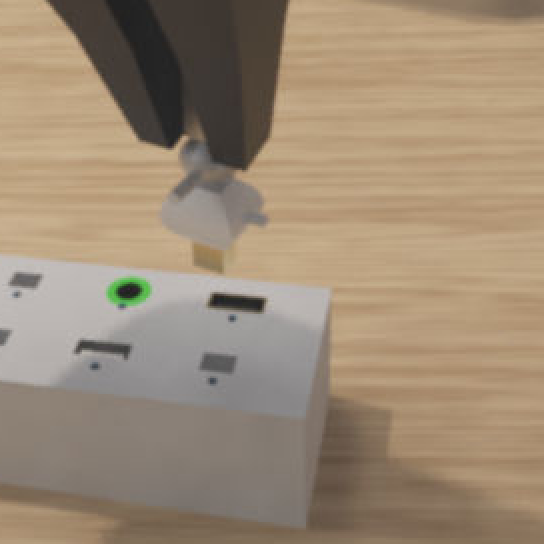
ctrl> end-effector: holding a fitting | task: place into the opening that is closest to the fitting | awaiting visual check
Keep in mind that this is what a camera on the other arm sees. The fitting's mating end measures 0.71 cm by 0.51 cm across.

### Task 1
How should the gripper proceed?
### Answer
Turn the fitting 18 degrees anticlockwise, as seen from its rear end. Shift the fitting 1 mm to the left and 3 mm toward the viewer. Then slide it straight in.
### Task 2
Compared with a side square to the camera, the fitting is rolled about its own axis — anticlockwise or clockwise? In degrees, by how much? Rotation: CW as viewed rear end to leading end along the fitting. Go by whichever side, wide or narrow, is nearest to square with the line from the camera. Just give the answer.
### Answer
Clockwise, 33 degrees
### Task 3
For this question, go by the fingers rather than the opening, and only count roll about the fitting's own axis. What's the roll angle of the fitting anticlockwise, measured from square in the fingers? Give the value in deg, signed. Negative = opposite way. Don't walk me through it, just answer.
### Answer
0
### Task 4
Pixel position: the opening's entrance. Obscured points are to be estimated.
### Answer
(218, 363)
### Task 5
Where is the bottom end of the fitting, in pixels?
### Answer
(215, 263)
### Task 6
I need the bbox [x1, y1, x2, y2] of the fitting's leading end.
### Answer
[193, 251, 236, 276]
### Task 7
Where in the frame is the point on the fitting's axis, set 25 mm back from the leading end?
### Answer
(208, 159)
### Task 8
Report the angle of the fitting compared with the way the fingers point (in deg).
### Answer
14 degrees
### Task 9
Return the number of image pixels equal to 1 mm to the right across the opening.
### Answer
4.7
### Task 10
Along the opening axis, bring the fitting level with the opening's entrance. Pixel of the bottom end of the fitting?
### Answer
(221, 351)
